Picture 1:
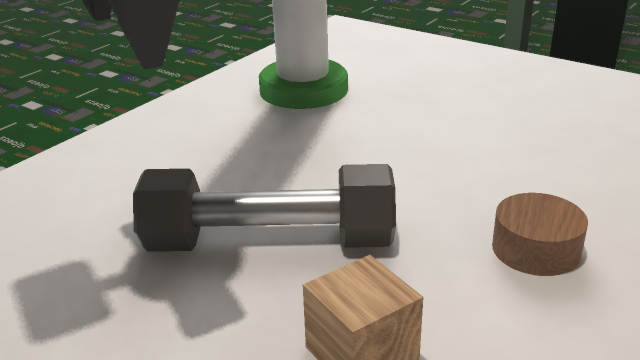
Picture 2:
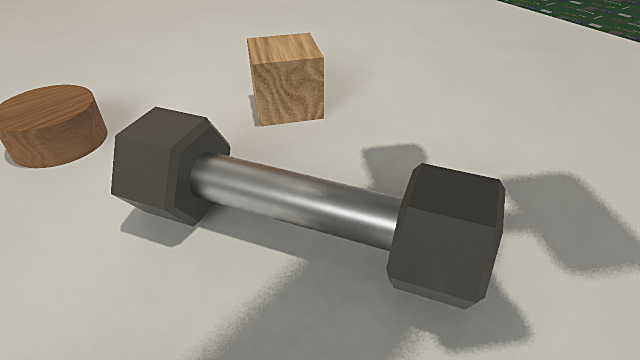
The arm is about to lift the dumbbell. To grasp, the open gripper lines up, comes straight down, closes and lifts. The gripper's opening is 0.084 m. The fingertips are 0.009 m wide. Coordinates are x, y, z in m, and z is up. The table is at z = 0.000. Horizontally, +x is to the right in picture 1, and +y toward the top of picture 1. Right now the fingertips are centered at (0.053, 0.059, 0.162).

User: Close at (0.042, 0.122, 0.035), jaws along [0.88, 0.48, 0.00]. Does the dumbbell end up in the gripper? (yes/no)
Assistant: no
